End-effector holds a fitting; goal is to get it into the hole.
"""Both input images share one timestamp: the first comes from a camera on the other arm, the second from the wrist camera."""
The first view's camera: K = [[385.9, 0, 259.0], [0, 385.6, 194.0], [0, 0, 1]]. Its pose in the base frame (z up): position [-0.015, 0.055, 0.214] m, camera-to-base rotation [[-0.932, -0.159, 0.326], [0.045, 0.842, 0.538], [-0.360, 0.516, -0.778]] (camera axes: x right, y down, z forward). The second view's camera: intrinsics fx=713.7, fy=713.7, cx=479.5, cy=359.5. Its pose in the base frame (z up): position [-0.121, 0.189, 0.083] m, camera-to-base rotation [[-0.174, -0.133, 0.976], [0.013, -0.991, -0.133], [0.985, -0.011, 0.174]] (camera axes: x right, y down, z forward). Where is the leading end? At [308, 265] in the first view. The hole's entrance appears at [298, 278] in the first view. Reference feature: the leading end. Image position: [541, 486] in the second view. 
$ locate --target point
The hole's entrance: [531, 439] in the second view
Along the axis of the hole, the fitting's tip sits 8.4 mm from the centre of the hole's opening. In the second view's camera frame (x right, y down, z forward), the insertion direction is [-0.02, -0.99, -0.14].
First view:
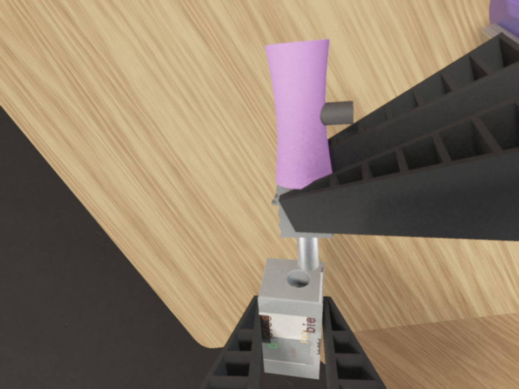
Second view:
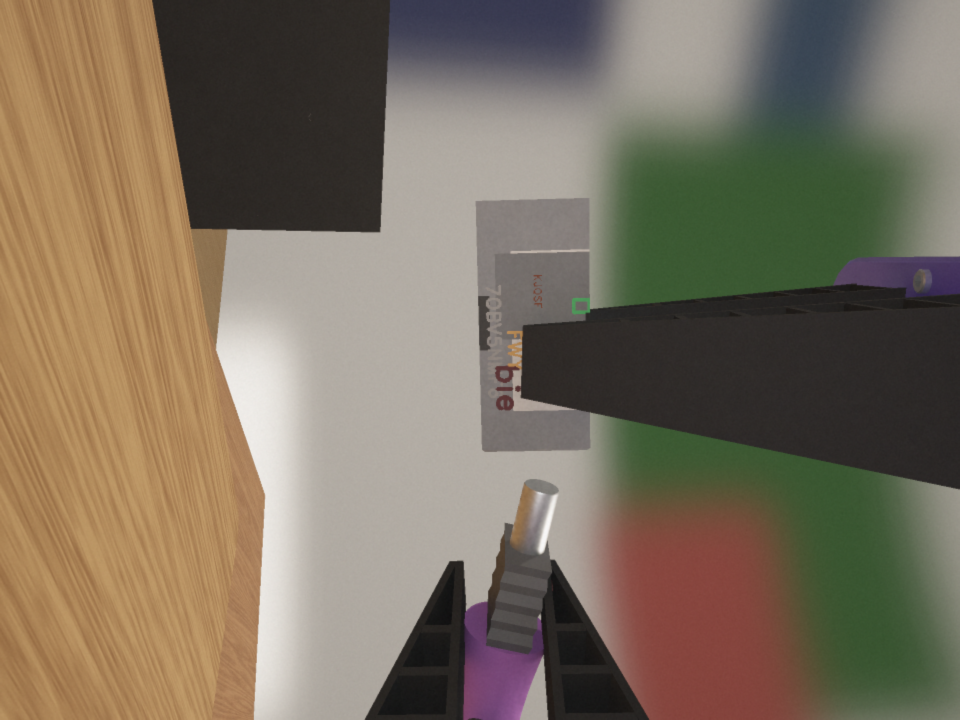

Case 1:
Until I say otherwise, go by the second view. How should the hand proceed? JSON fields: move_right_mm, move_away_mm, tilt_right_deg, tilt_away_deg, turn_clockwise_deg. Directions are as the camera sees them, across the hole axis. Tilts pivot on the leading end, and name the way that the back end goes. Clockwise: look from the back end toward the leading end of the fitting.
{"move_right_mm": -1.8, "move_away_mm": 3.5, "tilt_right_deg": 14, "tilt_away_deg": -4, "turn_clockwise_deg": 0}
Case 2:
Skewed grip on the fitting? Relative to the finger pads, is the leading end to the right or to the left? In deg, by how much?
14 deg right
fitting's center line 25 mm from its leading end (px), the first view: [304, 197]
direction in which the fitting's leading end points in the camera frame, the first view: [0.09, 0.93, 0.35]
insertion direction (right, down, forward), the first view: [0.06, 0.82, 0.57]
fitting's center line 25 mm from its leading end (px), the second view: [513, 600]
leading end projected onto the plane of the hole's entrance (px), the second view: [541, 444]
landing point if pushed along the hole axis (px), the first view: [308, 282]
